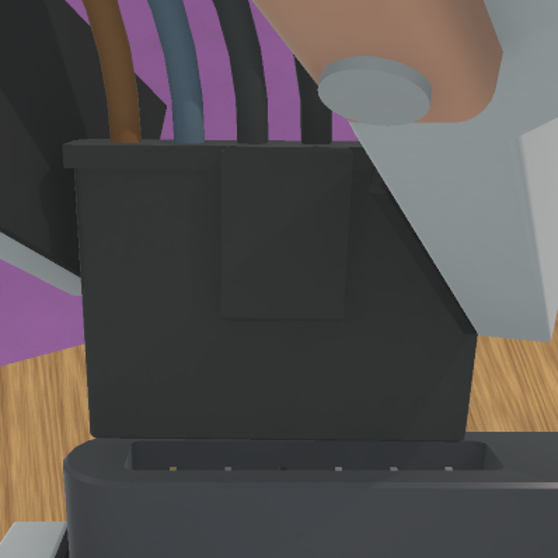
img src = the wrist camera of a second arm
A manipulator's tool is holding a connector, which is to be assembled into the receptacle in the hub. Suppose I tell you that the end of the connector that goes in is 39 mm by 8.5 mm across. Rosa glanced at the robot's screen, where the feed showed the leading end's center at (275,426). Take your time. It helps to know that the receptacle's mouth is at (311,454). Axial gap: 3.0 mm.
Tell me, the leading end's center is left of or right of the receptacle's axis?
left
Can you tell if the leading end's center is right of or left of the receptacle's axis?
left
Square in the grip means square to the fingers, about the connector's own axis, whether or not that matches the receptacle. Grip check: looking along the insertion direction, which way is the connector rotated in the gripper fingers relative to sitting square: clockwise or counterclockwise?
Counterclockwise
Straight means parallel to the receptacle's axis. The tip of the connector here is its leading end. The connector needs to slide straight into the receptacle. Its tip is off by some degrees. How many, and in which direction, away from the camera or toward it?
2 degrees, away from the camera.
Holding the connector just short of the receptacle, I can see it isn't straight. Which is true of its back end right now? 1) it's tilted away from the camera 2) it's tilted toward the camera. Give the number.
2
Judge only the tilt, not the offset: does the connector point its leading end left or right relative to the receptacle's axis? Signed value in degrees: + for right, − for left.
-1
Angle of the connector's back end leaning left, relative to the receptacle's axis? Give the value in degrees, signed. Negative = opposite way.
-1
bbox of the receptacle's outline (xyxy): [122, 441, 507, 470]
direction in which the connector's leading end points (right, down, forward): [-0.01, 0.91, 0.42]
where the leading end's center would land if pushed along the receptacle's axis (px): (275,452)
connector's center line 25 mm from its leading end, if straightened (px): (281,181)
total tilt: 3°
